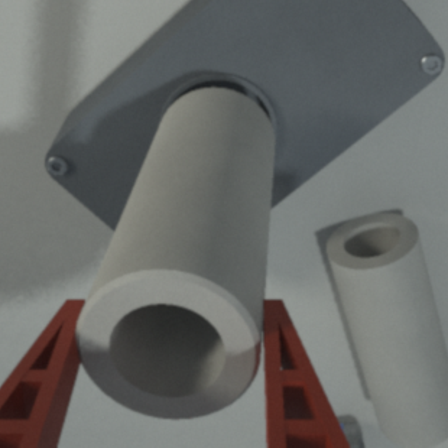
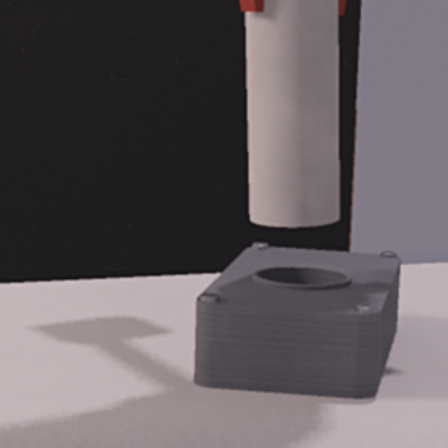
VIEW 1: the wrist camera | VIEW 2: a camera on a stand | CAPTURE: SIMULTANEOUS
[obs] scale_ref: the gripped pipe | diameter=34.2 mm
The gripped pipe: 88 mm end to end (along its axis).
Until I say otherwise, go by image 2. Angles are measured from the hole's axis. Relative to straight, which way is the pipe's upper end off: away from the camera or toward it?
Its upper end is off toward the camera.

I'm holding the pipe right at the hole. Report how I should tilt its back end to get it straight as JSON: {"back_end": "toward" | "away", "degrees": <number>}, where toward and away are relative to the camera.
{"back_end": "away", "degrees": 2}

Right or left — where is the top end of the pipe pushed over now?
It is pushed over to the left.

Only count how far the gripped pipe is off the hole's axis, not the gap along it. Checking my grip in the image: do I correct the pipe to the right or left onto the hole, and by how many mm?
Right, 3.8 mm

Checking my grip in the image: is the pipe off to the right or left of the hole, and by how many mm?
Left, 3.8 mm

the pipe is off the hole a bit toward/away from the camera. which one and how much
away, 4.7 mm

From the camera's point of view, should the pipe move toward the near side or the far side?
Toward the near side.

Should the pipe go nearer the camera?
Yes
